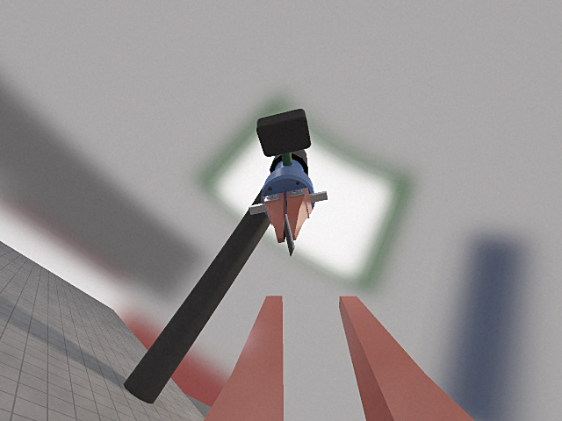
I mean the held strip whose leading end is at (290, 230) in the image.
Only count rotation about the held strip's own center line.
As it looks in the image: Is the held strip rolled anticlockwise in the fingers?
yes
